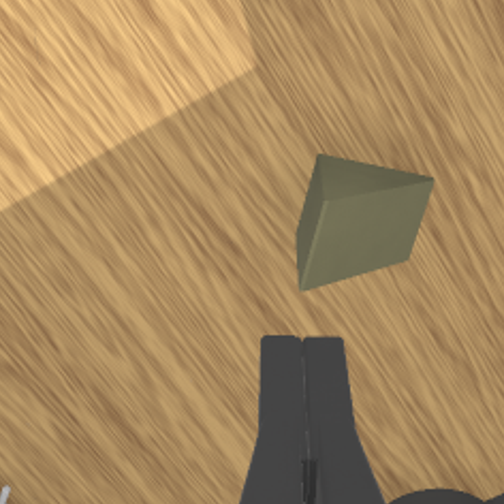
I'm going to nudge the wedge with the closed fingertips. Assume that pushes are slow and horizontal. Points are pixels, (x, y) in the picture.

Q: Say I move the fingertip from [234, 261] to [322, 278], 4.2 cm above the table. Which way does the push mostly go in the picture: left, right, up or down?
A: right

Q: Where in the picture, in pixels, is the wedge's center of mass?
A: [350, 219]

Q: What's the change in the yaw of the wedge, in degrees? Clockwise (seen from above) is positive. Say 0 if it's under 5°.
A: -24
